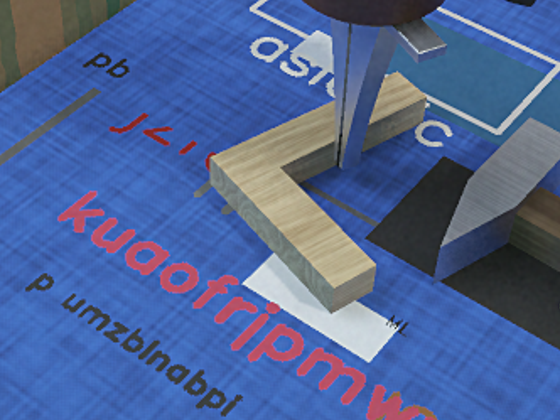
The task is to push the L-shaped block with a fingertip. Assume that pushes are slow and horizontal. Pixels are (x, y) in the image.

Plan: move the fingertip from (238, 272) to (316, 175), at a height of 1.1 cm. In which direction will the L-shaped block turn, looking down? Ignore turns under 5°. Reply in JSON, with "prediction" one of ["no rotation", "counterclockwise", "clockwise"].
{"prediction": "no rotation"}
